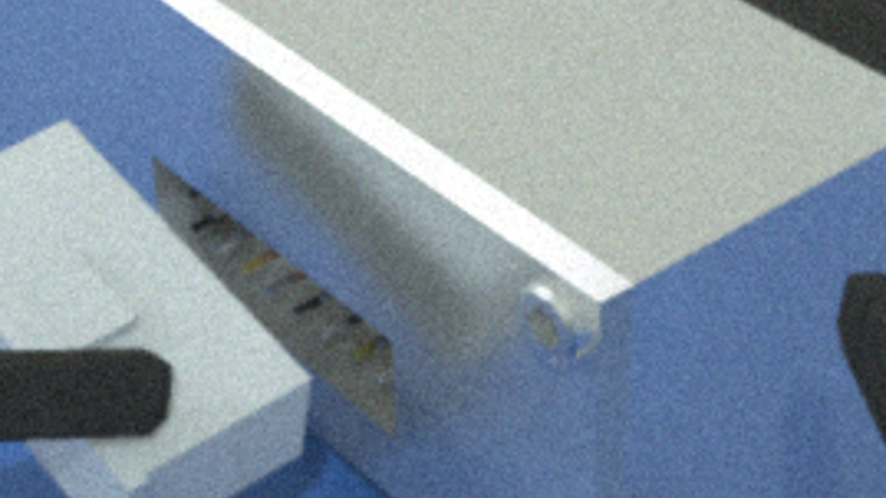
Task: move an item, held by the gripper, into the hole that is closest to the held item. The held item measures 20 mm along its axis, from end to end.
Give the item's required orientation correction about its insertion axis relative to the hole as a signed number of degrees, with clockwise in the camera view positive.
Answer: -13°
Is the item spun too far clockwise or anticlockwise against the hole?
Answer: clockwise
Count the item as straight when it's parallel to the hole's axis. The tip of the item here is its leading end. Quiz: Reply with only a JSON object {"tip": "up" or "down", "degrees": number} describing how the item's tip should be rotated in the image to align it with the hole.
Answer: {"tip": "down", "degrees": 2}
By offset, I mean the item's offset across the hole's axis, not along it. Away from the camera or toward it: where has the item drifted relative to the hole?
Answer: Toward it
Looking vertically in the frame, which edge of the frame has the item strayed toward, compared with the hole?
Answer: The top edge
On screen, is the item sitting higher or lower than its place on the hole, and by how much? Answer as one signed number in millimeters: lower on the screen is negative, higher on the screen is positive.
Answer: +4.3 mm
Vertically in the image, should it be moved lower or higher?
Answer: Lower
